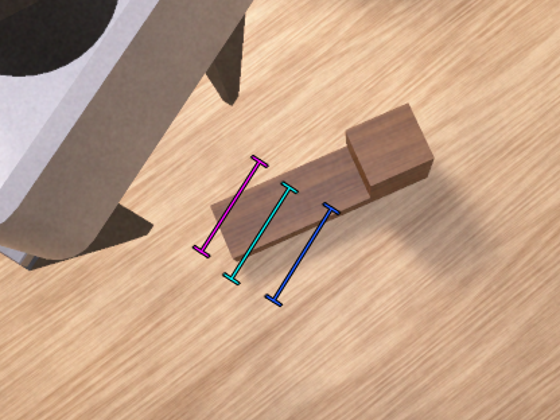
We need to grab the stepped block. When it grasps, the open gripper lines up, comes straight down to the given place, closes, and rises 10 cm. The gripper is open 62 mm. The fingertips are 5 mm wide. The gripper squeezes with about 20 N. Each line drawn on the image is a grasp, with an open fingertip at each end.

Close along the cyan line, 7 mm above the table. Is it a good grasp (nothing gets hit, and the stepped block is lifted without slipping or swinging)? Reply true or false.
false
